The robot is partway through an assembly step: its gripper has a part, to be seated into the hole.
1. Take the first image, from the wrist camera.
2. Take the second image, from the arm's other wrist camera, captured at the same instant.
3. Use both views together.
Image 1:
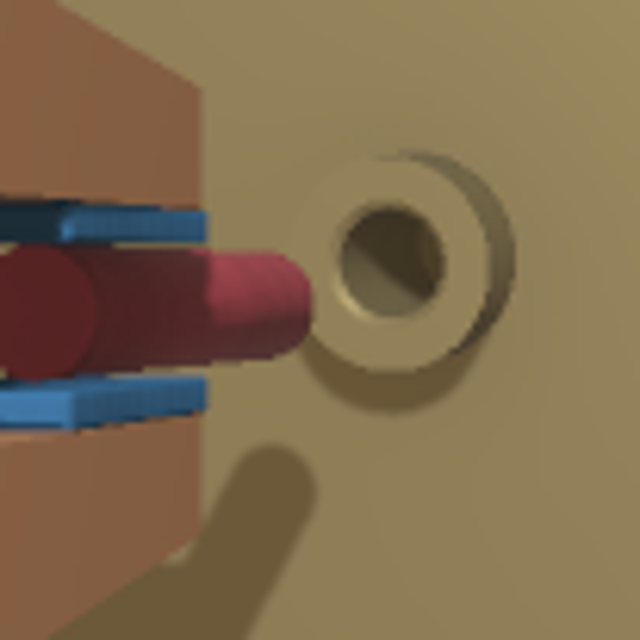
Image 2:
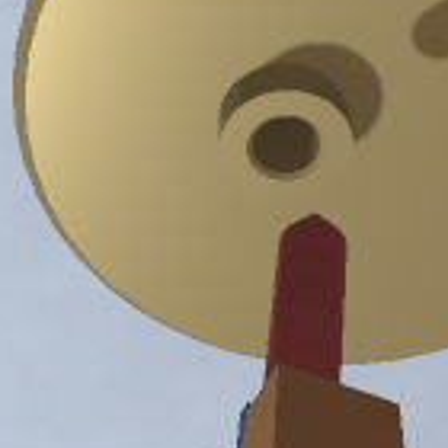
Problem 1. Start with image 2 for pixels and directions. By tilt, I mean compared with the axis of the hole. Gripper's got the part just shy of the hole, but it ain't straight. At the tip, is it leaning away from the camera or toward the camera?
Toward
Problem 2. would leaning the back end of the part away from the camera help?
no
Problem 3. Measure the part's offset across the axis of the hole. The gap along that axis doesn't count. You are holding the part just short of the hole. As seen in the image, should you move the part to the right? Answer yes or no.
No
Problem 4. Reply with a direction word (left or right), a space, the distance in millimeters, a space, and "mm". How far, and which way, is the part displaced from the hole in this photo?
right 2.4 mm
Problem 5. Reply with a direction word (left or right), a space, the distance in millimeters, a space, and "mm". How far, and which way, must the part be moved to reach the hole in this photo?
left 2.4 mm
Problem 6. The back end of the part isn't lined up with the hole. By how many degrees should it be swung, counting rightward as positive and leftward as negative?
+7°
